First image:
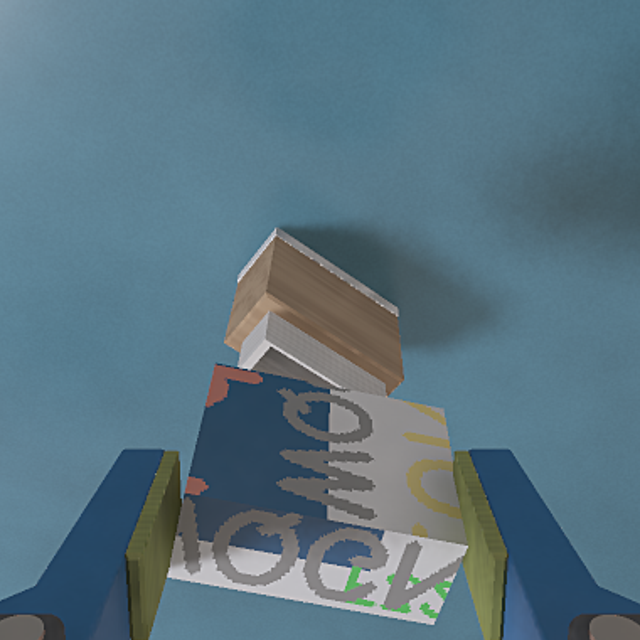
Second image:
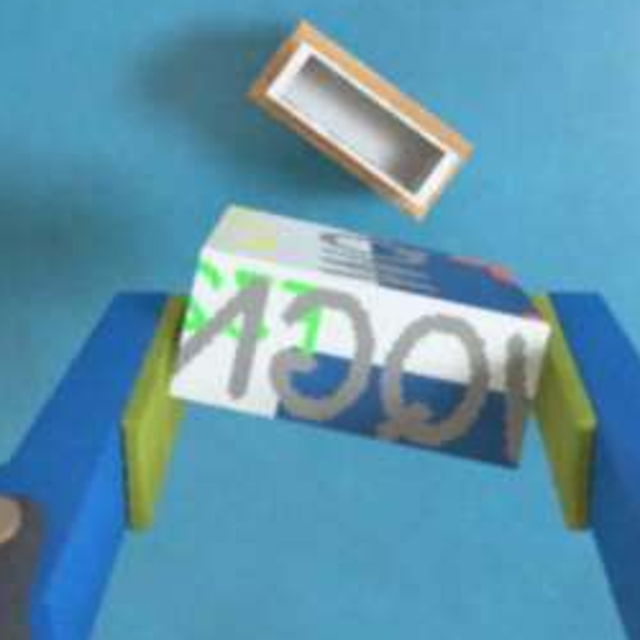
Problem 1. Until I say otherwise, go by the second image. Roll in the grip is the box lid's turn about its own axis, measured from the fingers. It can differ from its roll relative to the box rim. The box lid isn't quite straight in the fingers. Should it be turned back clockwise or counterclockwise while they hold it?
It should be turned back counterclockwise, 13 degrees.
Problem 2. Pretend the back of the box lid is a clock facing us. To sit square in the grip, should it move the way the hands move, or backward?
It should move backward, 13°.
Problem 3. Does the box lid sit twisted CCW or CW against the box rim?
It sits twisted 24° CCW.
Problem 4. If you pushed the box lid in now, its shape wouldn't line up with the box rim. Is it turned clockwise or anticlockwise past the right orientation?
It's turned anticlockwise past it.
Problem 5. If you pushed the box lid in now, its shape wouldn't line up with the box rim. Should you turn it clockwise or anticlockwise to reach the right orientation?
Turn it clockwise.
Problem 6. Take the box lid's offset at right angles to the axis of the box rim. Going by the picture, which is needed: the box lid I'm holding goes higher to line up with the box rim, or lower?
higher
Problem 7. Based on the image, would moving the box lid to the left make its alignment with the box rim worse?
Yes
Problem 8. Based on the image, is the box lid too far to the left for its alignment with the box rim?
Yes
